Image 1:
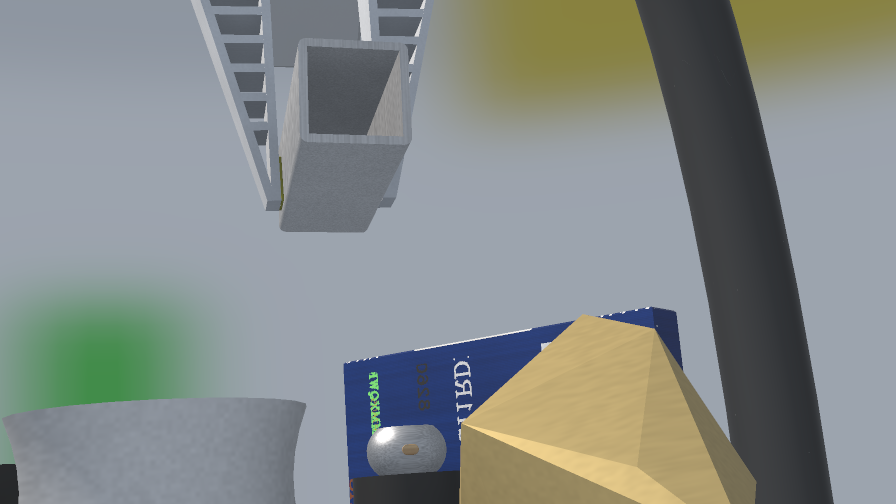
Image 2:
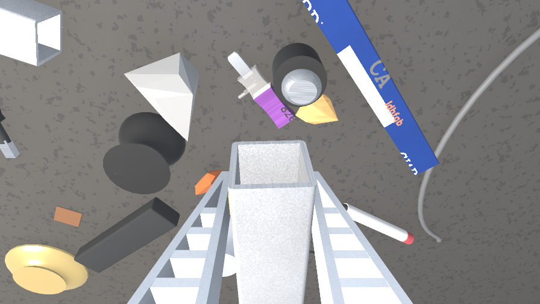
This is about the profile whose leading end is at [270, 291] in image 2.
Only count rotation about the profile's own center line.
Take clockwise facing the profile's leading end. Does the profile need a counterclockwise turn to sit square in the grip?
Yes
